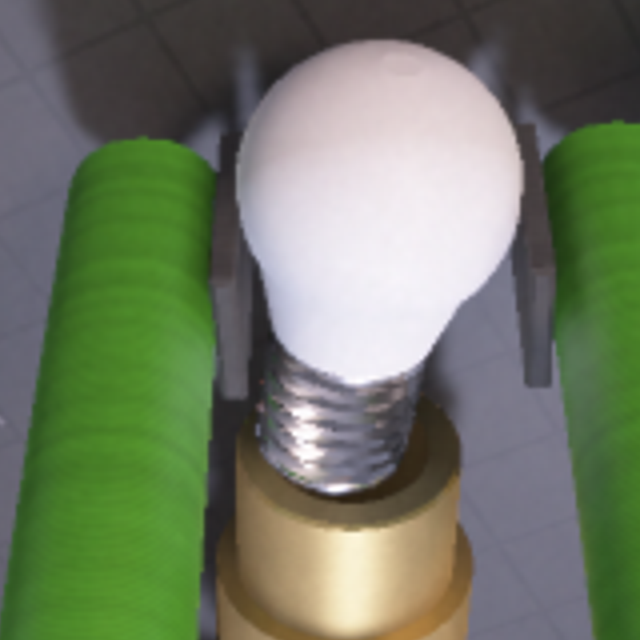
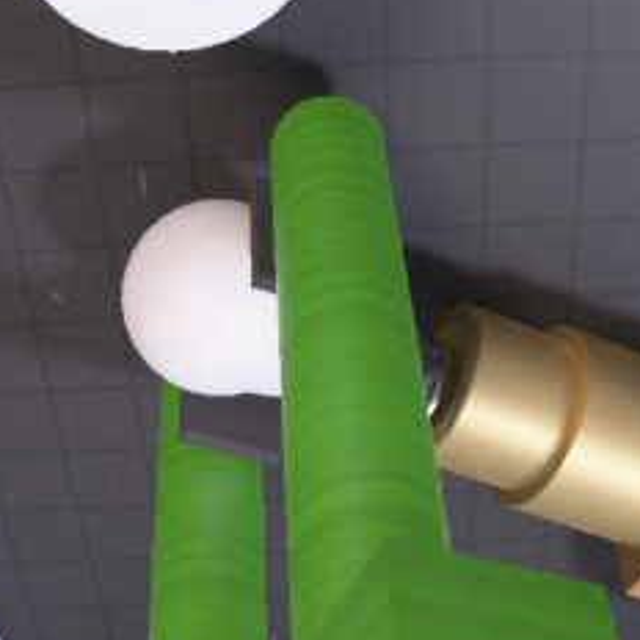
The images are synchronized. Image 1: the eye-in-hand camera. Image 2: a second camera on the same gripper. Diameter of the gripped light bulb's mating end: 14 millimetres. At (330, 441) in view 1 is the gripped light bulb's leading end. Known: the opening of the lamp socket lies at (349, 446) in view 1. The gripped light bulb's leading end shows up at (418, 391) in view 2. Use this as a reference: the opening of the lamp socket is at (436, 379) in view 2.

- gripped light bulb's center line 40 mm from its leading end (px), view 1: (401, 69)
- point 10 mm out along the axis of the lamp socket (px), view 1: (352, 364)
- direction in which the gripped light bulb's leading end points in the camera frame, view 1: [-0.15, 0.78, 0.61]
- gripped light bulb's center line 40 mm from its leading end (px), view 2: (137, 258)
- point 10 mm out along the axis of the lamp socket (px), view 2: (367, 354)
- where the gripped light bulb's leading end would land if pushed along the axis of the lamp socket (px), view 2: (430, 395)
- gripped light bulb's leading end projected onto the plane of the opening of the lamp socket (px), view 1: (330, 456)
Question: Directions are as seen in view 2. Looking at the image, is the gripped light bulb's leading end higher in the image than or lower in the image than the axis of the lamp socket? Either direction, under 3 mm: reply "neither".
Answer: neither
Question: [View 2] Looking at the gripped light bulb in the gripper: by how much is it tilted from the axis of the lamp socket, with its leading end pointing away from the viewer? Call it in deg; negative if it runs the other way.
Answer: 4
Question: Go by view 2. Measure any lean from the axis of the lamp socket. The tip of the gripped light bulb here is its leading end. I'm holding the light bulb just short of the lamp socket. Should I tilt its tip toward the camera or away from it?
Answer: Toward the camera.
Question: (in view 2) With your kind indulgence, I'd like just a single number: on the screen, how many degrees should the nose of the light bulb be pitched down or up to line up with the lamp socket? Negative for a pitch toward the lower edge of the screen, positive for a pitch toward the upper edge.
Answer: +5°
